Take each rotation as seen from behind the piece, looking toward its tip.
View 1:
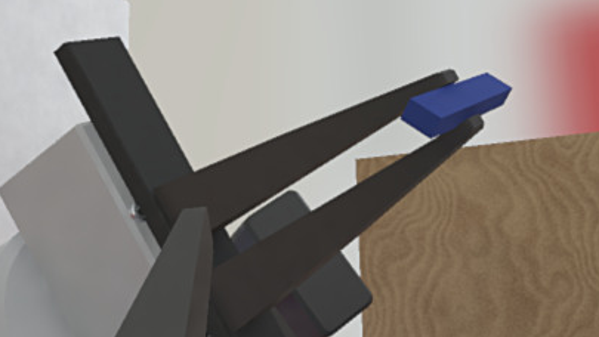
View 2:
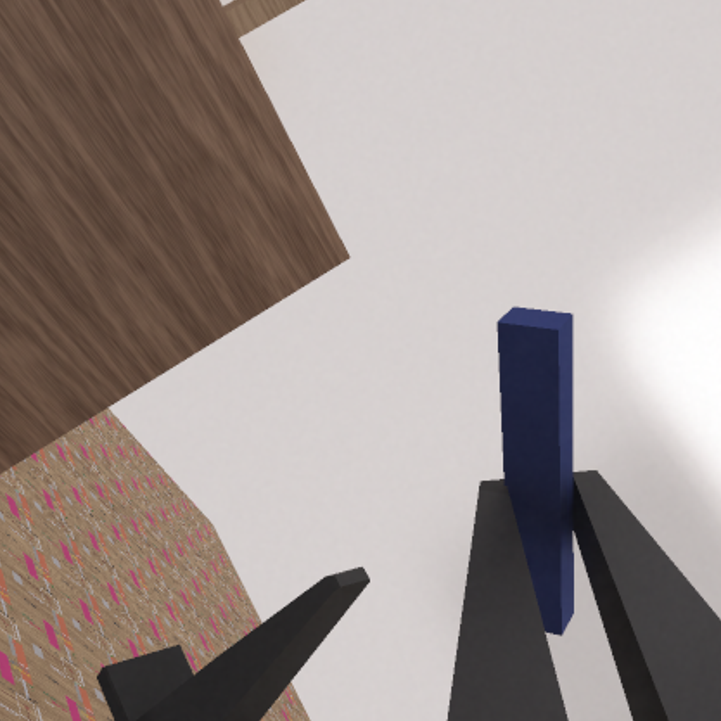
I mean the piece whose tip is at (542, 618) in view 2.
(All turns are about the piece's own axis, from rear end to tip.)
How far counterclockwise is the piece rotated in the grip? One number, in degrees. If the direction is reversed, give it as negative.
-30
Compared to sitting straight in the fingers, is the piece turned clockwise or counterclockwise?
Clockwise
